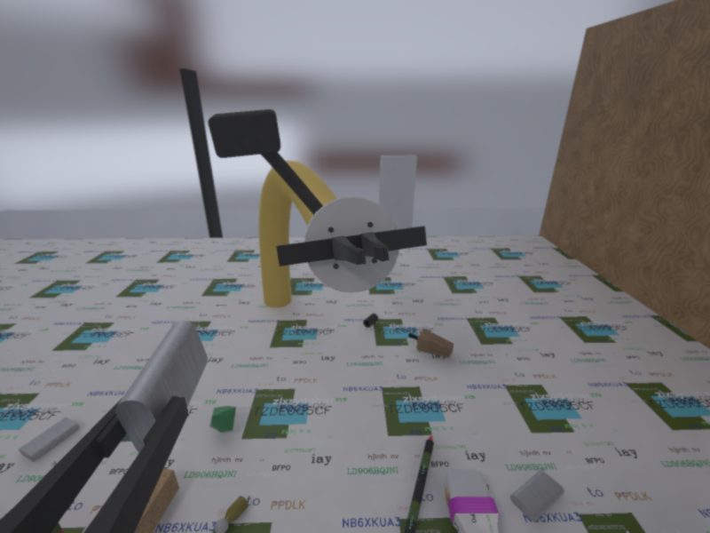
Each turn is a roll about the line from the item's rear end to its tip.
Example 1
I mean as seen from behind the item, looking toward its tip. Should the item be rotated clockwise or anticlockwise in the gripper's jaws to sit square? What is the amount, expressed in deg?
8 degrees clockwise
